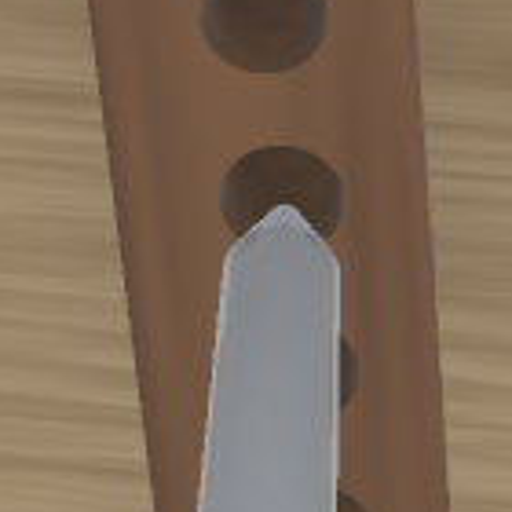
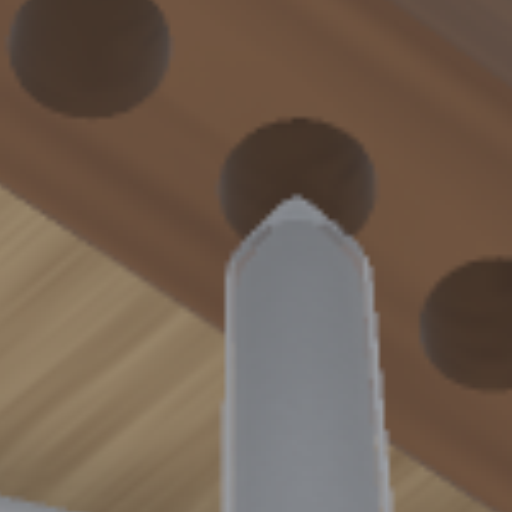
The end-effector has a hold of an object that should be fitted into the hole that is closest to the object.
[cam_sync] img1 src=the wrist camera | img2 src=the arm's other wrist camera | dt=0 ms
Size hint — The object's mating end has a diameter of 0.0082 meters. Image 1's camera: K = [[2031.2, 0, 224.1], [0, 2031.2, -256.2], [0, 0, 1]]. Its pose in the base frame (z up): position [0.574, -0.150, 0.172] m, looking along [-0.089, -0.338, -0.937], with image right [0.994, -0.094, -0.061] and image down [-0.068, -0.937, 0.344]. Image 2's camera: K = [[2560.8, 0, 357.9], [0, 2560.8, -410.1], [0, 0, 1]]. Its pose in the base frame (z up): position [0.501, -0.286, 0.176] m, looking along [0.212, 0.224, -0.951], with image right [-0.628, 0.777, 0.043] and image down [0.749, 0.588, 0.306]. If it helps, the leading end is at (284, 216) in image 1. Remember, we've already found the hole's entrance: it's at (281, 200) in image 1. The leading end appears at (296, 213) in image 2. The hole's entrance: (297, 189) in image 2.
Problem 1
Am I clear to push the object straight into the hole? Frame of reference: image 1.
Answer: Yes. It's lined up and straight, so slide it straight in.
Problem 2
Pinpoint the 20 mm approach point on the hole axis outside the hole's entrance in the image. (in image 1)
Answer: (271, 369)
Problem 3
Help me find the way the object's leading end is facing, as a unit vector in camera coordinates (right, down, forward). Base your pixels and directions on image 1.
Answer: [0.06, -0.34, 0.94]
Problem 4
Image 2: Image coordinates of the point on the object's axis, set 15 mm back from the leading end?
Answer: (301, 364)
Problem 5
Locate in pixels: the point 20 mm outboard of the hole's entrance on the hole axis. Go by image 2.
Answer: (305, 391)
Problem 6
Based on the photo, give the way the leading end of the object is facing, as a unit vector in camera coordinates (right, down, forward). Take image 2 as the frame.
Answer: [-0.04, -0.31, 0.95]
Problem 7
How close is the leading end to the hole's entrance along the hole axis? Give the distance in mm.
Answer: 2 mm
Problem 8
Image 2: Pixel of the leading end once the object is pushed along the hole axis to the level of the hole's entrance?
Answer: (295, 193)
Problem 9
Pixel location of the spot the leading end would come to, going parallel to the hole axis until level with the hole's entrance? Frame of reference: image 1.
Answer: (285, 199)
